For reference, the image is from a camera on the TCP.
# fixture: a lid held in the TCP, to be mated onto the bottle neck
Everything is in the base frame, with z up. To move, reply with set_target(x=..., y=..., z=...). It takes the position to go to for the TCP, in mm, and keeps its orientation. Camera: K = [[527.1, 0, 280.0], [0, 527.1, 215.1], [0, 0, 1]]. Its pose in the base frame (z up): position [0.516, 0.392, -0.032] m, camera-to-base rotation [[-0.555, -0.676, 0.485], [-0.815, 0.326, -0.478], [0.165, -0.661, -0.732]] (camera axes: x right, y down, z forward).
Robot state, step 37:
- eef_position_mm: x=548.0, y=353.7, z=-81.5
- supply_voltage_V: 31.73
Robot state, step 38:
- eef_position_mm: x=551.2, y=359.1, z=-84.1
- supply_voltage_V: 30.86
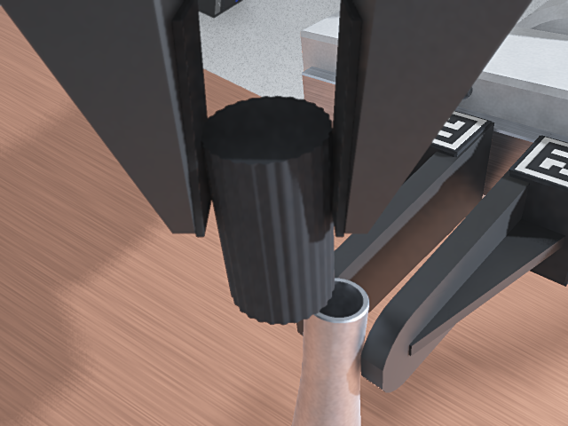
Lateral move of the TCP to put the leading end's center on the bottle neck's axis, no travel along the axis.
set_target(x=547.8, y=350.6, z=-83.1)
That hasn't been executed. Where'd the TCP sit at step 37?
x=548.0, y=353.7, z=-81.5
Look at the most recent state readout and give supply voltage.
30.86 V
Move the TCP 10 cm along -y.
set_target(x=551.2, y=259.1, z=-84.1)
